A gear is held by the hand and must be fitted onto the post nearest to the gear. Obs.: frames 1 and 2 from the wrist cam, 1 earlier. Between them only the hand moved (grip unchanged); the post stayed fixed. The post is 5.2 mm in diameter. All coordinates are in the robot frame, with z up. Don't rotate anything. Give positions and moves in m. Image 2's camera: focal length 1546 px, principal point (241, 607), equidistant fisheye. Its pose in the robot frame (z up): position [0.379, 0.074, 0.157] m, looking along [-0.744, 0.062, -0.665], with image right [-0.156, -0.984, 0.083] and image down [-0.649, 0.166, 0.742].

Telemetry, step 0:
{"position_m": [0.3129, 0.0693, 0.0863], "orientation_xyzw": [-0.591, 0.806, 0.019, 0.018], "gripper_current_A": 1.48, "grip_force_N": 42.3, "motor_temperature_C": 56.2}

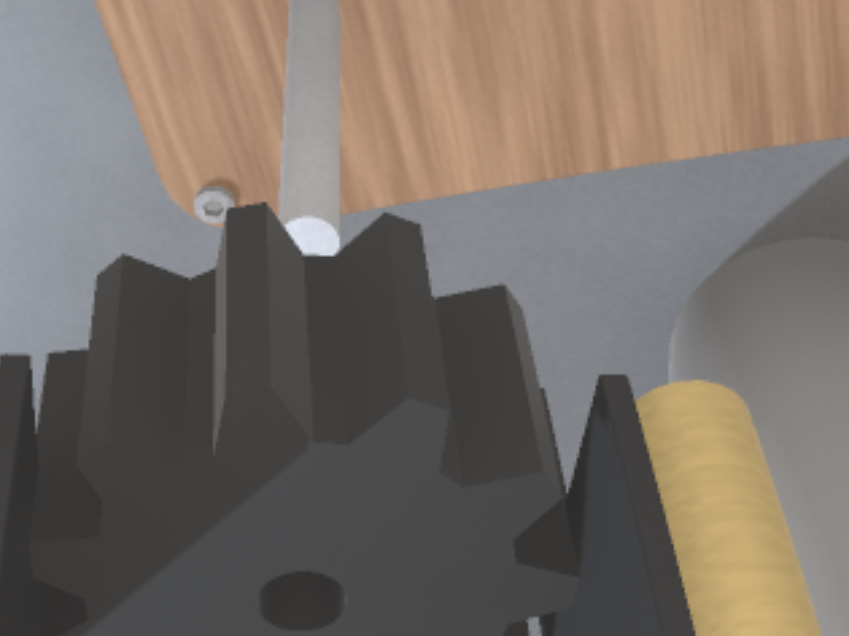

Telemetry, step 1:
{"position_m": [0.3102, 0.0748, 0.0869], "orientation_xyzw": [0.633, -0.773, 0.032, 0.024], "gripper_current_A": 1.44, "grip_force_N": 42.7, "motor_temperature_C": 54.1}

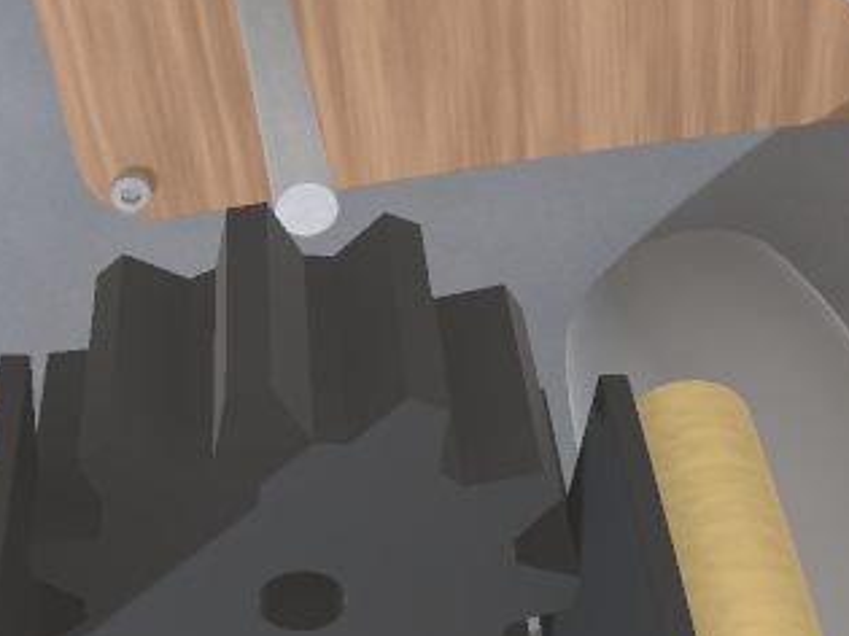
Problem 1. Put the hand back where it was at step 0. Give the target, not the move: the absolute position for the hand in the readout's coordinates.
[0.3129, 0.0693, 0.0863]
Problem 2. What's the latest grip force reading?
42.7 N
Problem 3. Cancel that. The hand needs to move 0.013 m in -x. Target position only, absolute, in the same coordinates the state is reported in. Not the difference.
[0.2972, 0.0748, 0.0869]
